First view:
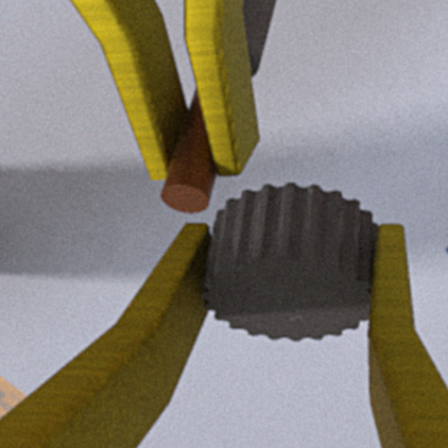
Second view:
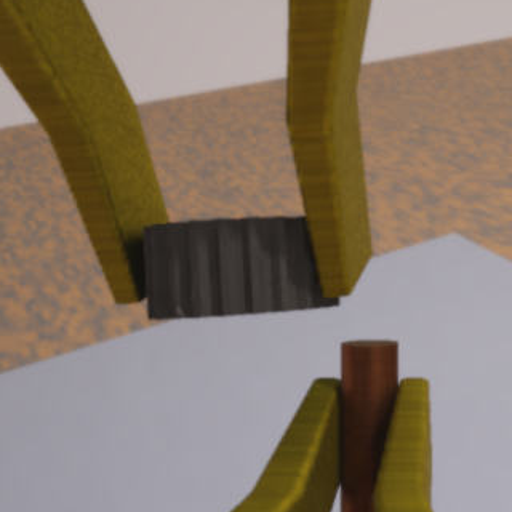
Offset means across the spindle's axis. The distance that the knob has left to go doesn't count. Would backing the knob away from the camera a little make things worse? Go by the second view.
Yes
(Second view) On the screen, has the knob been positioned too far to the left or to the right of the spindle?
It has been positioned too far to the left.
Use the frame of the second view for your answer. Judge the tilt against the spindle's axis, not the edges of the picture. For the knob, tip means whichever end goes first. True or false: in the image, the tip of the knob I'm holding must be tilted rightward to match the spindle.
False
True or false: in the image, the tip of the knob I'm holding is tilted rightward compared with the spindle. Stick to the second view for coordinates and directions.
True
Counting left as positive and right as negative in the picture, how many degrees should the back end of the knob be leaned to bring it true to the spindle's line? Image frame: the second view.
-3°
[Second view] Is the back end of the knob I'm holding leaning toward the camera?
No.
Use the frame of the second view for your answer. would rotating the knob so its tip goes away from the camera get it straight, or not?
yes
